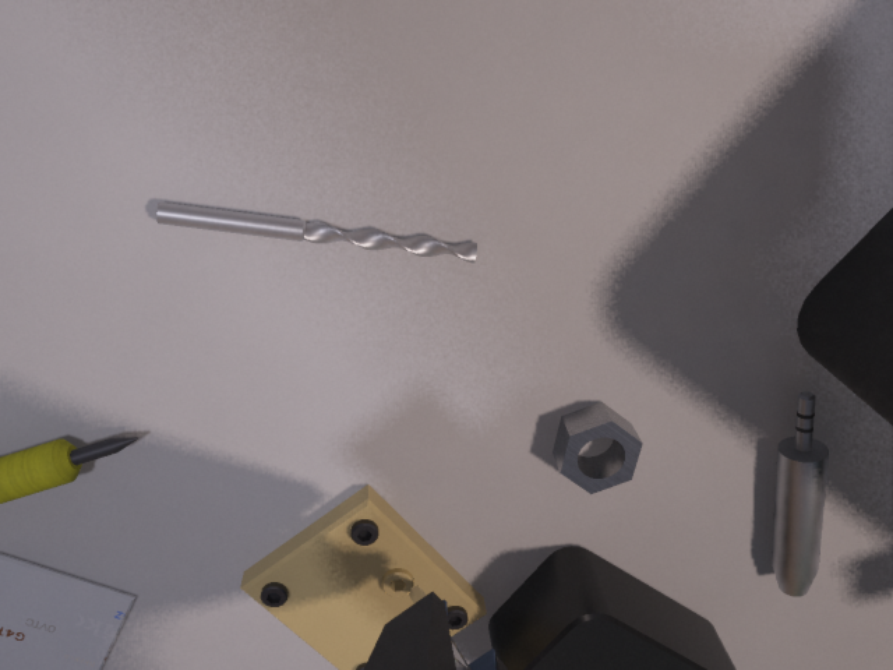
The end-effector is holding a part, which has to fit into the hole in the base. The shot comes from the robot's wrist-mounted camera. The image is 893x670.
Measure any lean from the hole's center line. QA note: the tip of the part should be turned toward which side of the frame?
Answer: Right
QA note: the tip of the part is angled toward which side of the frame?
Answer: Left
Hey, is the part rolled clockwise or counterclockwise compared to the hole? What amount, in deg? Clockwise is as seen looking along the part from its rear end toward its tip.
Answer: Can't tell exactly from this view: probably between 3 degrees clockwise and 26 degrees counterclockwise. I'd look again from closer, or from another side.
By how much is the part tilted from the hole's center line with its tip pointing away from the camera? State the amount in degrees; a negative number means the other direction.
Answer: 14
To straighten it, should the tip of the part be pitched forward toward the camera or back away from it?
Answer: The tip should be pitched forward toward the camera.
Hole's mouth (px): (397, 586)
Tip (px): (415, 591)
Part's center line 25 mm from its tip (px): (450, 652)
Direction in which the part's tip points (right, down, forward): [-0.31, -0.16, 0.94]
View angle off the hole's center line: 42 degrees
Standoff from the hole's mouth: 1.8 mm
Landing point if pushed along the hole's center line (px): (415, 586)
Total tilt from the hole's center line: 20 degrees
